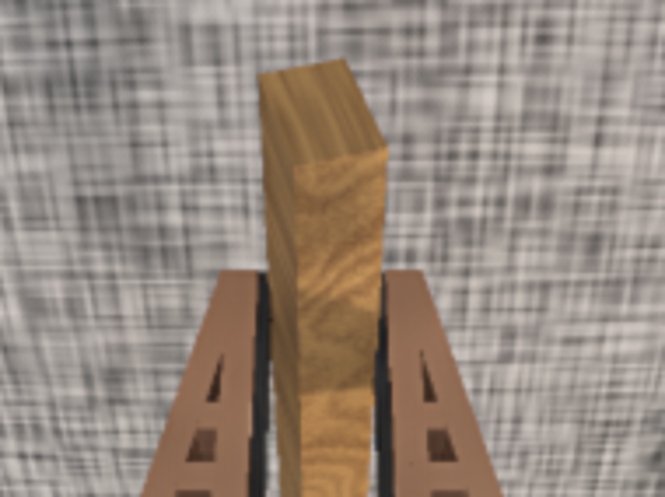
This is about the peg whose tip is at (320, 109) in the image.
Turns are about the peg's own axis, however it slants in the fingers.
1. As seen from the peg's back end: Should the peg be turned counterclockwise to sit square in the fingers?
yes

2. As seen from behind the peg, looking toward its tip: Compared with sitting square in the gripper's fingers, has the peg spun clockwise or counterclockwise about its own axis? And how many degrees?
clockwise, 17°

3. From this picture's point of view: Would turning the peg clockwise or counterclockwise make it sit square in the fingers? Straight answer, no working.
clockwise

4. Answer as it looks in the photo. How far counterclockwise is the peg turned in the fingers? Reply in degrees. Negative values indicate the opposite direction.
17
